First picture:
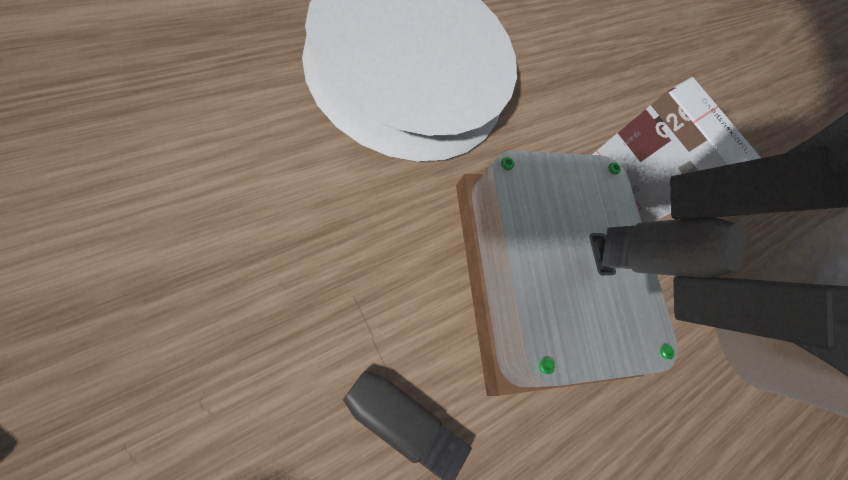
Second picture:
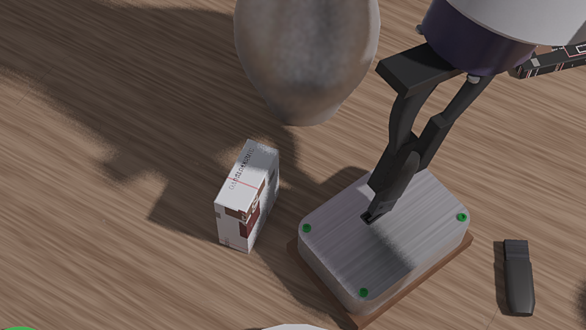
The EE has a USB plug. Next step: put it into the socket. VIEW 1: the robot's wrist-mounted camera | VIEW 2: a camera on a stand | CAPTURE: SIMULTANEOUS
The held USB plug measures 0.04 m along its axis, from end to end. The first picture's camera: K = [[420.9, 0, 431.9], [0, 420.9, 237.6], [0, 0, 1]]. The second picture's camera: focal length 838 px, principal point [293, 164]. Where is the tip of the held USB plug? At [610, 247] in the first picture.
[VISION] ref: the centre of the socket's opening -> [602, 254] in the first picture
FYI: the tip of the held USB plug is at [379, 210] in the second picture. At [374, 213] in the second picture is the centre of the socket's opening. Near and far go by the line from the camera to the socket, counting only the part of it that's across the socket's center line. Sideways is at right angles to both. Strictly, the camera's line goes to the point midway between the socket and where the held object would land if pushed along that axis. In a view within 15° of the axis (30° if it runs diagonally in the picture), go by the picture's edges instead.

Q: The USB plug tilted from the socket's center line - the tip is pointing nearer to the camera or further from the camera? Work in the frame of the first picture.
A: further
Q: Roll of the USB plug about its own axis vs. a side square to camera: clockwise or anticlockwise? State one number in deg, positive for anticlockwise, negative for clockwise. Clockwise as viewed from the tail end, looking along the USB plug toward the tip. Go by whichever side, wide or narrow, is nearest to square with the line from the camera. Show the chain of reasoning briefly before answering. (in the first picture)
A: Across its tip, its midline runs from [607, 266] to [613, 228]
Square to the camera, that would run from [610, 267] to [609, 228]
So it's rolled about 11° clockwise
=> -11
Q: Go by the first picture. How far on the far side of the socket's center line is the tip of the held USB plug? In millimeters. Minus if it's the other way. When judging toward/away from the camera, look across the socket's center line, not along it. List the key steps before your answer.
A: The first picture: tip at [610, 247], socket at [602, 254]
The second picture: tip at [379, 210], socket at [374, 213]
Let g be the gap along the axis, d the offset away from the first picture's camera, and s the offset downward in the first picture
s ≈ -0.7 mm
In the first picture it looks 2.9 mm out along the axis: 0.67 g + 0.74 d = 2.9
In the second picture it looks 1.8 mm across the axis (right is positive): -0.95 d + 0.32 s = 1.8
Solving: g = 6.7 mm, d = -2.1 mm
=> -2.1
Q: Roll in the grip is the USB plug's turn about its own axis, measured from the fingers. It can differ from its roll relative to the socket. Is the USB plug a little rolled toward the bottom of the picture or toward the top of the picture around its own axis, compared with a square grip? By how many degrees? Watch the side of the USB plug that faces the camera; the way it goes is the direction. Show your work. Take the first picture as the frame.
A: Across its tip, its midline runs from [607, 266] to [613, 228]
Square in the fingers, that would run from [610, 267] to [609, 228]
So it's rolled about 12° toward the top of the picture
=> up, 12°
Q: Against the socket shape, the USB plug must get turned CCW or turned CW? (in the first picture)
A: CCW
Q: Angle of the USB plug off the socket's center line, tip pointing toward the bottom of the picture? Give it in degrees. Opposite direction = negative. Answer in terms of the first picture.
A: -17
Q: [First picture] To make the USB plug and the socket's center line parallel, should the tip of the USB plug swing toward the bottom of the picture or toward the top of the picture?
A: down
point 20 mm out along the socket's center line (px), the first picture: [647, 232]
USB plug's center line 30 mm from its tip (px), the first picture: [695, 247]
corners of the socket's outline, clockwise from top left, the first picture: [591, 236], [604, 235], [613, 272], [600, 272]
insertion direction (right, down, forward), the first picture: [-0.28, 0.34, 0.90]
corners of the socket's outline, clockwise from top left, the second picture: [361, 216], [380, 202], [387, 209], [368, 223]
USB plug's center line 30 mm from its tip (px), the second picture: [402, 170]
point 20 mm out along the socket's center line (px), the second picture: [378, 193]
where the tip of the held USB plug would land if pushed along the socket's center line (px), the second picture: [377, 216]
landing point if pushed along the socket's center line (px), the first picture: [596, 254]
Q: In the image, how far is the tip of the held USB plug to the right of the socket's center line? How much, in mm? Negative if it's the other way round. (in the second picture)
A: 1.9
